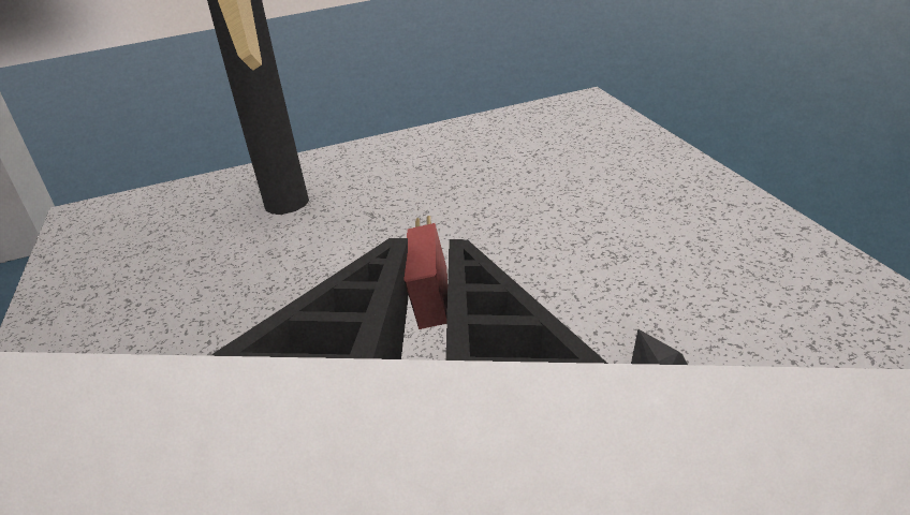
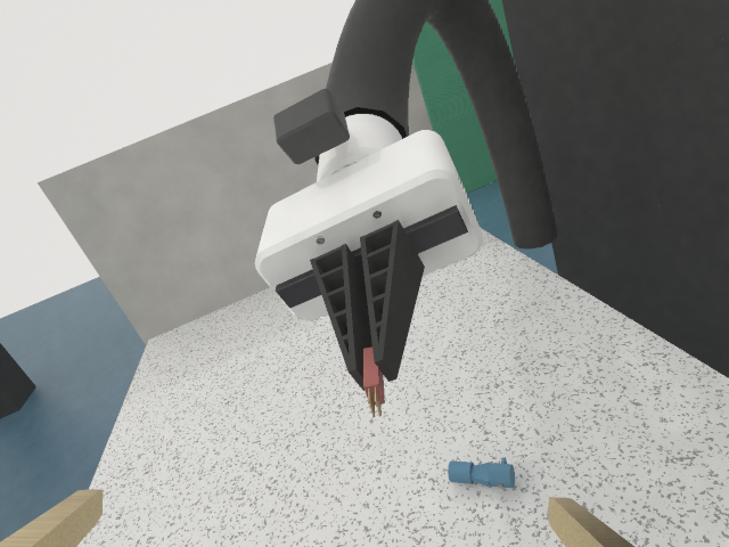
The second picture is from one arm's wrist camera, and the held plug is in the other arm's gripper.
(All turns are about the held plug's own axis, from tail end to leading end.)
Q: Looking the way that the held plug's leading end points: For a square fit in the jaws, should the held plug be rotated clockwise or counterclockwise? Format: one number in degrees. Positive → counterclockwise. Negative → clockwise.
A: -14
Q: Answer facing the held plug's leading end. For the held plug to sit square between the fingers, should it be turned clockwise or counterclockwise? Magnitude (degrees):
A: counterclockwise, 14°
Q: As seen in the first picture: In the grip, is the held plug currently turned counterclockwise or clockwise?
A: counterclockwise
